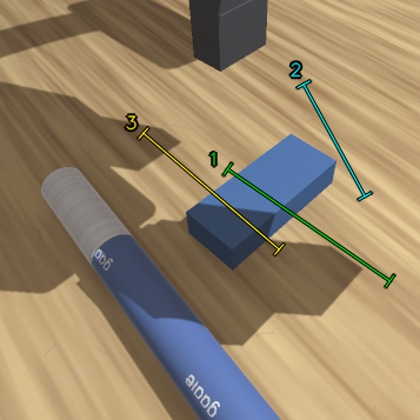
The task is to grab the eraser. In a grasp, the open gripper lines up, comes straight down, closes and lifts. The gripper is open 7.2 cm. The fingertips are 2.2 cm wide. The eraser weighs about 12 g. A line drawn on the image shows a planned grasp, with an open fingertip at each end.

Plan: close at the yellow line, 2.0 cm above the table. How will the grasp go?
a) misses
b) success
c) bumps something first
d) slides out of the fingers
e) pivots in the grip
a
